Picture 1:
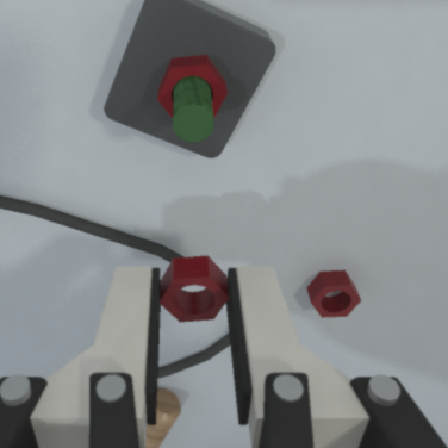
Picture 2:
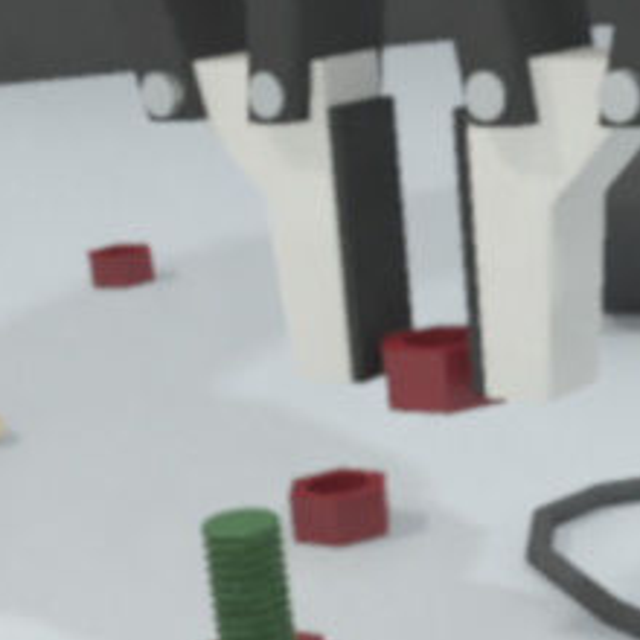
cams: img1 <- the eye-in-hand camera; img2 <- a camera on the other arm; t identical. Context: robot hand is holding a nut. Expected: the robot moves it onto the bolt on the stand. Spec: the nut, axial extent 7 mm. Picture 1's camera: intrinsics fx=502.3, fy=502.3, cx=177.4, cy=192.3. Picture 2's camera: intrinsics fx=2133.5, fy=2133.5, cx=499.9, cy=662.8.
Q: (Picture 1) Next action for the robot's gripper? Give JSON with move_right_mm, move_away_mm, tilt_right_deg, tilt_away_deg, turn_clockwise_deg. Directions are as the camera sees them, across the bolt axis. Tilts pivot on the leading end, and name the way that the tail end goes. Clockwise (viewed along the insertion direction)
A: {"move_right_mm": 0.8, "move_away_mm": -36.0, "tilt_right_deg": -1, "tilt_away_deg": -2, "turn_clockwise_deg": 0}
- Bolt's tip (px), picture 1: [193, 124]
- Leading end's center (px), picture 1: [193, 277]
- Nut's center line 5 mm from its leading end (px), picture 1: [193, 294]
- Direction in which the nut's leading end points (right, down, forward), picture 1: [0.00, -0.57, 0.82]
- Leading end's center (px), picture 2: [447, 399]
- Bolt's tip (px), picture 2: [240, 520]
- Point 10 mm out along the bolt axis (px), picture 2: [226, 420]
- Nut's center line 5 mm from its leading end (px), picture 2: [443, 354]
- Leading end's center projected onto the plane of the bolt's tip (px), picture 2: [448, 414]
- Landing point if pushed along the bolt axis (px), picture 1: [193, 272]
